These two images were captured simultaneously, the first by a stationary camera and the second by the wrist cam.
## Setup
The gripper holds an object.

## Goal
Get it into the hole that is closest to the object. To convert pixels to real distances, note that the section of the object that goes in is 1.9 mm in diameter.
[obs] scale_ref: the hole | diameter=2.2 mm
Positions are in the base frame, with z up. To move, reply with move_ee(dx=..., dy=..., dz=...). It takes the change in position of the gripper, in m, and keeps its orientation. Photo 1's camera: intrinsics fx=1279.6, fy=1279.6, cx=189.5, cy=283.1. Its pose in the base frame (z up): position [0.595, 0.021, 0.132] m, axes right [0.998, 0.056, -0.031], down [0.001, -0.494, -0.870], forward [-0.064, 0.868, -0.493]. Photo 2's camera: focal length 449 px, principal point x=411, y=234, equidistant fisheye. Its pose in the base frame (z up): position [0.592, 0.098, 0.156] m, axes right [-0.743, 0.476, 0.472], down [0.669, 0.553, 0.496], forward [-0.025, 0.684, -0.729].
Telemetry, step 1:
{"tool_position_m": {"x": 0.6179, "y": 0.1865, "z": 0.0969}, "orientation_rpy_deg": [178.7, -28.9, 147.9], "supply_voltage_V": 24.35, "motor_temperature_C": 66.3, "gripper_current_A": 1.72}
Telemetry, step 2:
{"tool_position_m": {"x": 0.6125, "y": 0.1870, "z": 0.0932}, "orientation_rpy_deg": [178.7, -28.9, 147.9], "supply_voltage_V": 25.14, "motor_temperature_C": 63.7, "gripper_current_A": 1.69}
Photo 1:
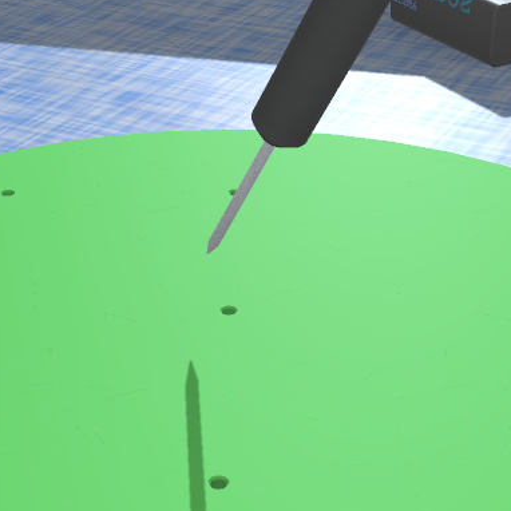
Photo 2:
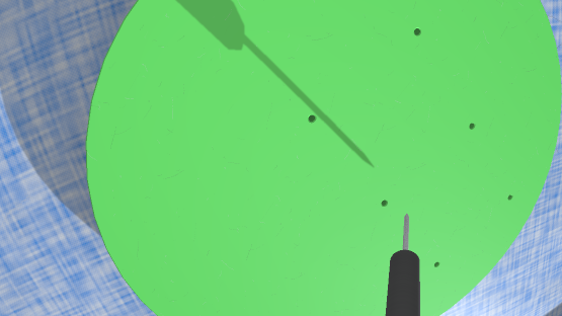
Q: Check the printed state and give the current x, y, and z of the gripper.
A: {"x": 0.6125, "y": 0.1870, "z": 0.0932}
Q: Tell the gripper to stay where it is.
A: move_ee(dx=0.0000, dy=0.0000, dz=0.0000)
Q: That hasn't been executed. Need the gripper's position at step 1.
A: {"x": 0.6179, "y": 0.1865, "z": 0.0969}
